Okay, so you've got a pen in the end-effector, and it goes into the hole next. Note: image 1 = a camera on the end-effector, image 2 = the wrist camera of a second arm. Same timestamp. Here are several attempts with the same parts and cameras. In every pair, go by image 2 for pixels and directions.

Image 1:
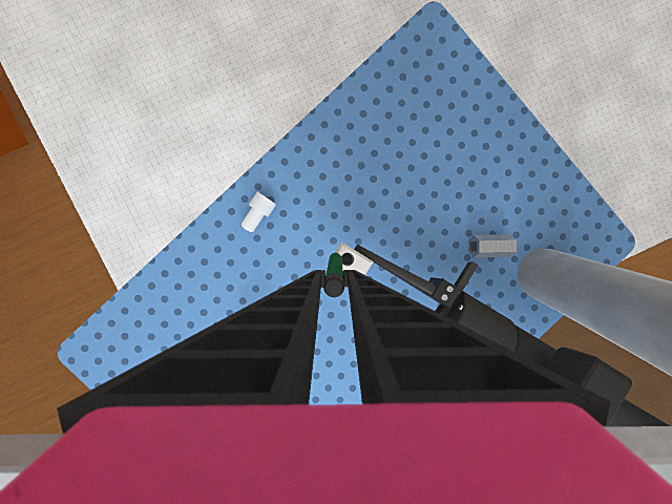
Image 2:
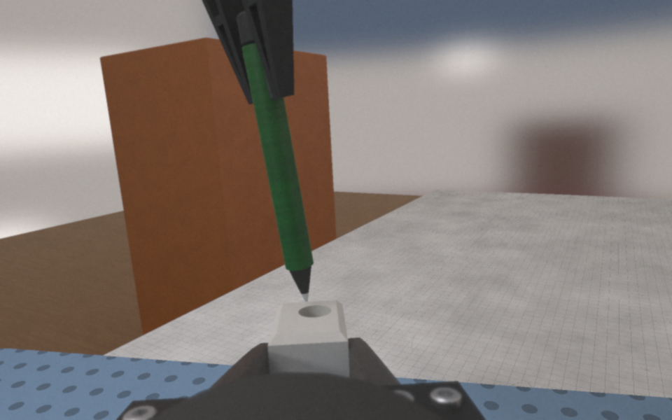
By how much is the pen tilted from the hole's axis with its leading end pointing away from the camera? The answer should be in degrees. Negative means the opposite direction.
+3.2
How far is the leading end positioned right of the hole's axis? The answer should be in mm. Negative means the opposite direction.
-2.8
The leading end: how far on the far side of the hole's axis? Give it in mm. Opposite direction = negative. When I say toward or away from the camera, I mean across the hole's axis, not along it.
+10.0
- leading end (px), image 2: (306, 301)
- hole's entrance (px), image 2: (314, 311)
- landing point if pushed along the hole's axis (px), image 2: (306, 301)
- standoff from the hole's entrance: 0.2 mm

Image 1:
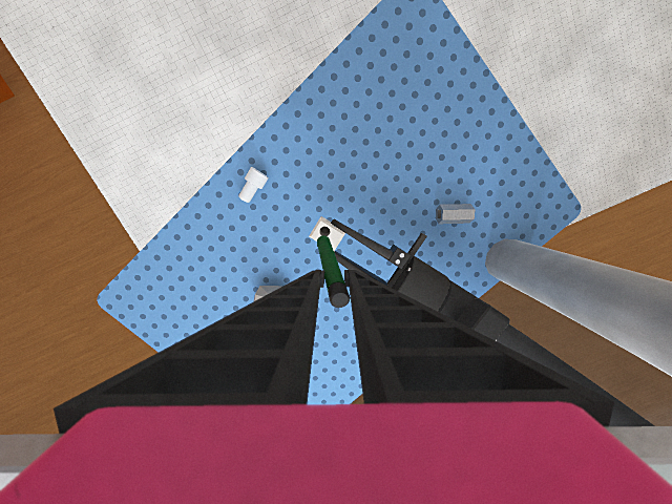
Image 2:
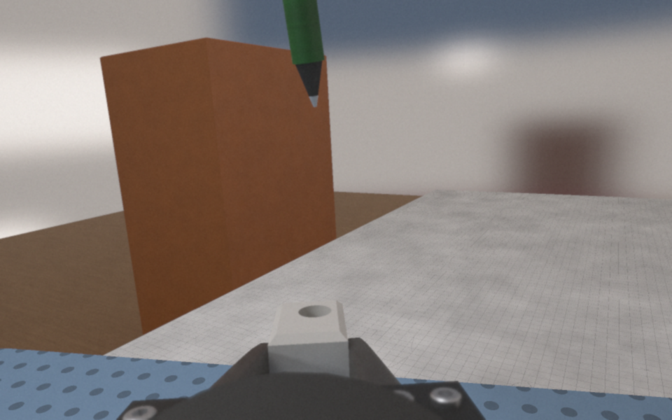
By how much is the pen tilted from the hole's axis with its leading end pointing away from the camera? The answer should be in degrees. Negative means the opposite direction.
+12.5
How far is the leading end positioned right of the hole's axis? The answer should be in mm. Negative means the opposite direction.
+3.4
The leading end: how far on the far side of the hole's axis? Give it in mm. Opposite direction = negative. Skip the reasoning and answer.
+2.3
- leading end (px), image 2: (315, 106)
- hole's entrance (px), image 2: (314, 311)
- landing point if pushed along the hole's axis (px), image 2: (324, 308)
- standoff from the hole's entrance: 69.9 mm

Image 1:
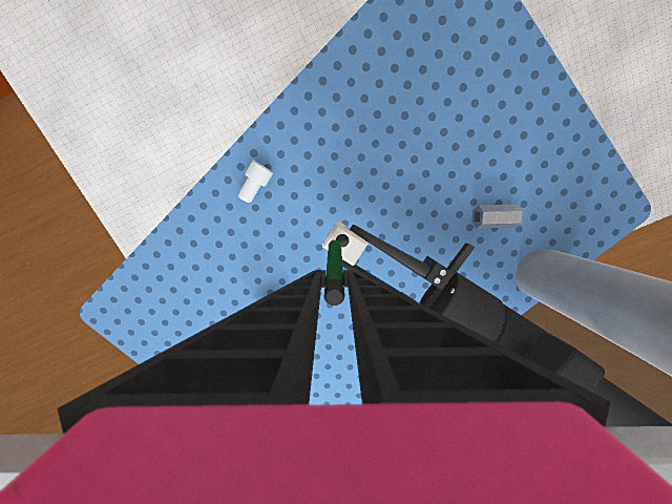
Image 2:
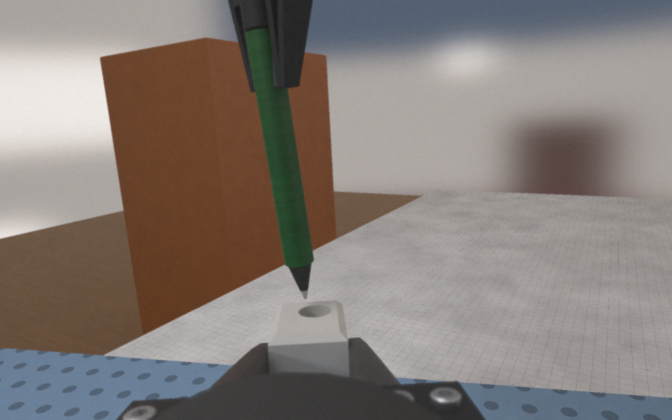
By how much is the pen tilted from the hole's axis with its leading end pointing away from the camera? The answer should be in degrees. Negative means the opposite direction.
+5.0
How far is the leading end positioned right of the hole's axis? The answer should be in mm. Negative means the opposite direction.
-3.1
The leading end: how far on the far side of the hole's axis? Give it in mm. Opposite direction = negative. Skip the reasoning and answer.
+5.6
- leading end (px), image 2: (305, 298)
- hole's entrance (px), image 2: (314, 311)
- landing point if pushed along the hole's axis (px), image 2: (305, 306)
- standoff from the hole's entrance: 2.8 mm

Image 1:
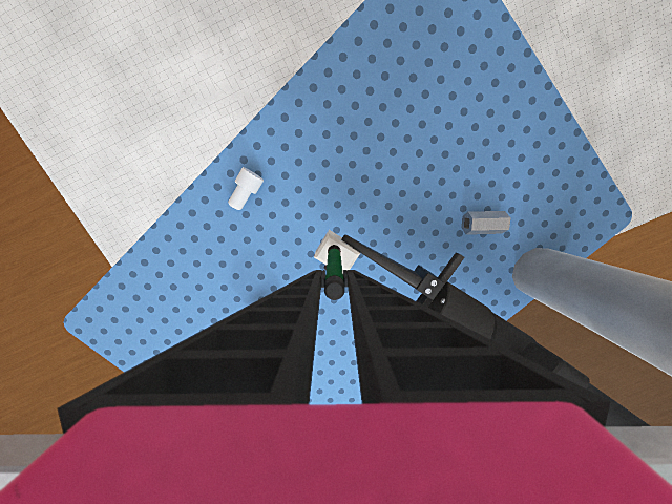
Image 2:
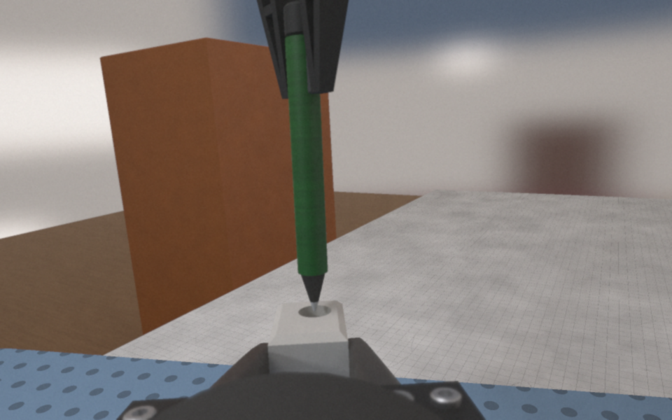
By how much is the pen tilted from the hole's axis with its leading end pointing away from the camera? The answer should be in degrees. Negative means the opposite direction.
0.0
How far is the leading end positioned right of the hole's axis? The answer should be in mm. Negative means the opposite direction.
0.0
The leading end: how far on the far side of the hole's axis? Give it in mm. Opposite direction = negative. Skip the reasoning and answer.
0.0
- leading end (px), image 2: (314, 310)
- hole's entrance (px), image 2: (314, 311)
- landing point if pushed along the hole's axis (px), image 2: (314, 311)
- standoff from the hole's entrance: 0.1 mm

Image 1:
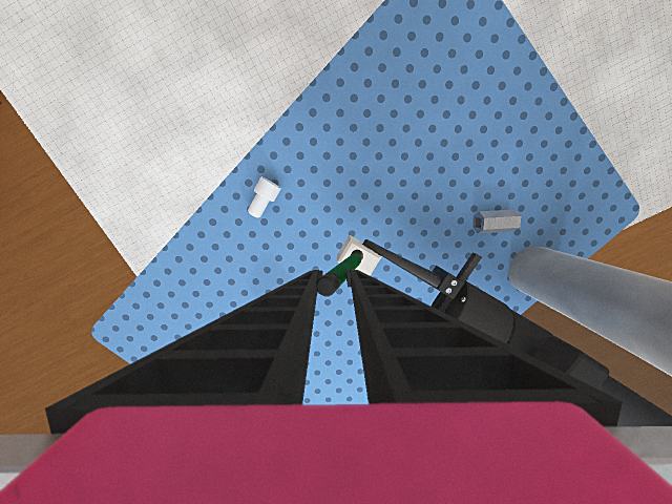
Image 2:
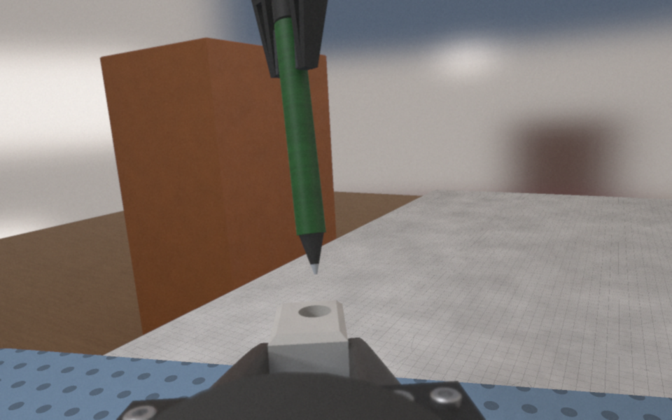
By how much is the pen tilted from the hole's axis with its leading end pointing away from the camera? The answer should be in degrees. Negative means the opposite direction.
-14.3
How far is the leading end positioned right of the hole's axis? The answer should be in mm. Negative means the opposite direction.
+1.0
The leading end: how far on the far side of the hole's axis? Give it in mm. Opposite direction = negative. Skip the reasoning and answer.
+1.1
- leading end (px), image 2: (315, 274)
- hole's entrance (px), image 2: (314, 311)
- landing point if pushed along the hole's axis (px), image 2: (317, 309)
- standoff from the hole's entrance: 12.9 mm

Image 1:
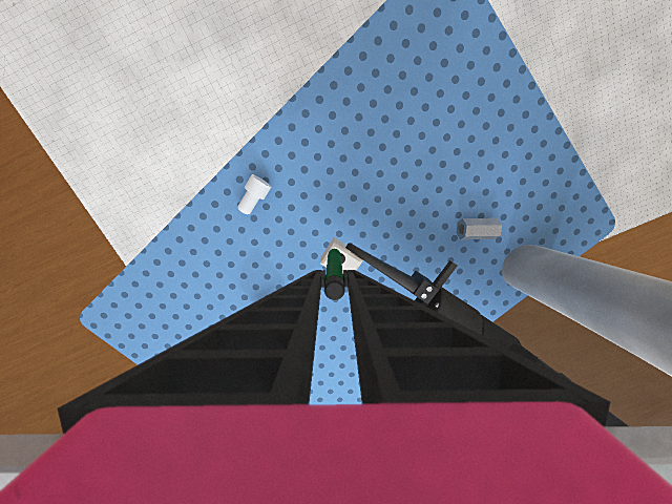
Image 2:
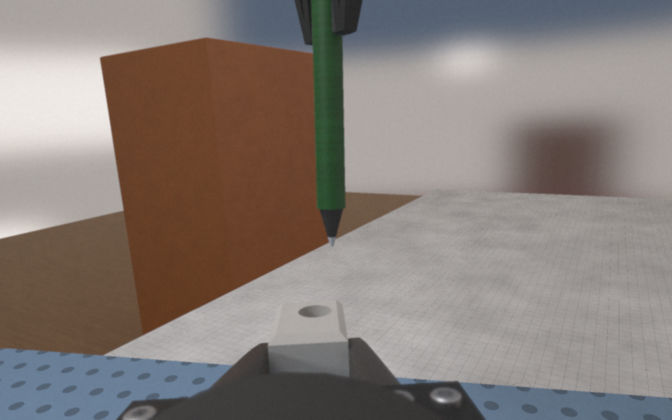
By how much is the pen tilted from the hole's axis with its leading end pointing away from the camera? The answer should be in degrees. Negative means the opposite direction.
-1.4
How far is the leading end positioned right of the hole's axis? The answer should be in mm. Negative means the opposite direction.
+7.2
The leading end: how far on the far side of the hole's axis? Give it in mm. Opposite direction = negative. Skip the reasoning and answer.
+10.6
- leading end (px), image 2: (332, 246)
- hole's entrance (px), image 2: (314, 311)
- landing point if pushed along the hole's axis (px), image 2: (334, 299)
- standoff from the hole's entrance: 20.4 mm
